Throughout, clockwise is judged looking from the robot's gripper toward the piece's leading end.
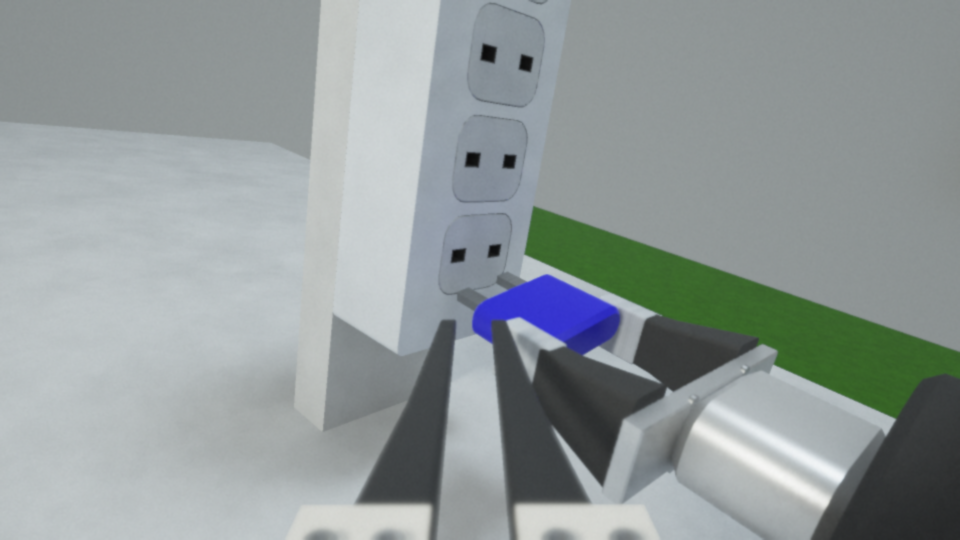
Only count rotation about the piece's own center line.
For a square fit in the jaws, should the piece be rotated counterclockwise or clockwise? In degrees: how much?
clockwise, 11 deg
